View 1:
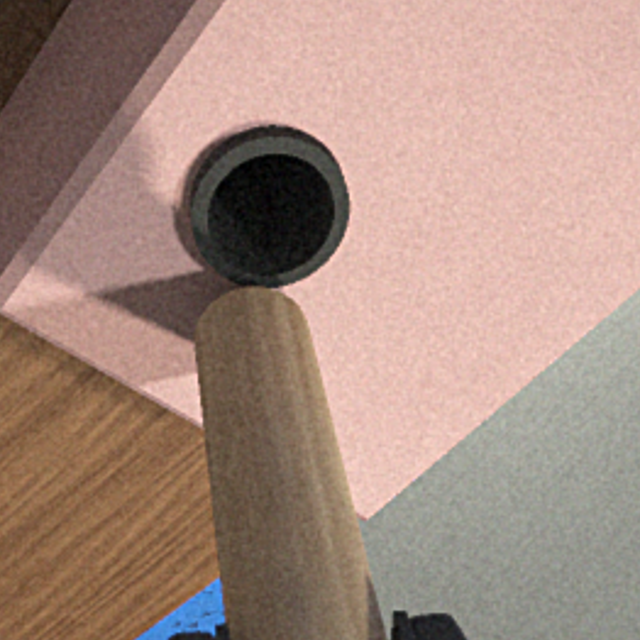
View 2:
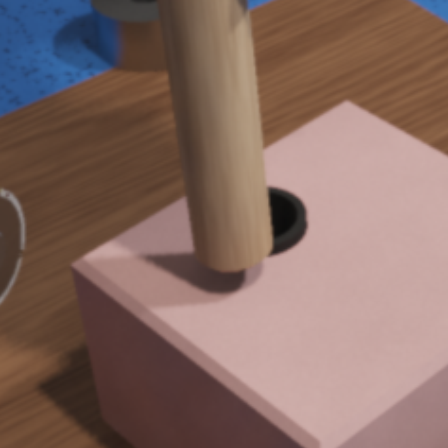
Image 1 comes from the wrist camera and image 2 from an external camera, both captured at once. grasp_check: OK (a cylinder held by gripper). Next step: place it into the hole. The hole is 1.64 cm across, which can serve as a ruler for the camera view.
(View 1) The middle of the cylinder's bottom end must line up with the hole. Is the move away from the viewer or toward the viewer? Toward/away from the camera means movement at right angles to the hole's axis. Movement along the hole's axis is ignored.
toward
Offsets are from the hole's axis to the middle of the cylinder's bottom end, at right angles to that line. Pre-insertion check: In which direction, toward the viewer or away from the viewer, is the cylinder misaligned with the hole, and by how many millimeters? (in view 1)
Away from the viewer, 14.1 mm
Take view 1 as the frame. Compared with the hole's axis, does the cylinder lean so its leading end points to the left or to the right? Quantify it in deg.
1° right
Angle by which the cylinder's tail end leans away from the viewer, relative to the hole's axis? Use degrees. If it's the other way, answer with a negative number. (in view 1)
-4
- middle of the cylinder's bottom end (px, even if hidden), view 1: (251,336)
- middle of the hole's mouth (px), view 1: (271,217)
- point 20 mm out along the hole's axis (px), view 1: (296,309)
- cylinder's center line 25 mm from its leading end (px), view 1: (271,450)
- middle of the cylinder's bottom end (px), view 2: (233,250)
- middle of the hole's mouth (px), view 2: (258,215)
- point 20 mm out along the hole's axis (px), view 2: (252,138)
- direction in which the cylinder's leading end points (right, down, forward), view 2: [0.09, 0.77, 0.64]
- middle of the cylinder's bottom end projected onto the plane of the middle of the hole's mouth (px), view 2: (234,262)
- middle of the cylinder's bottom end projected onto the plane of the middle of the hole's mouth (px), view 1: (248,322)
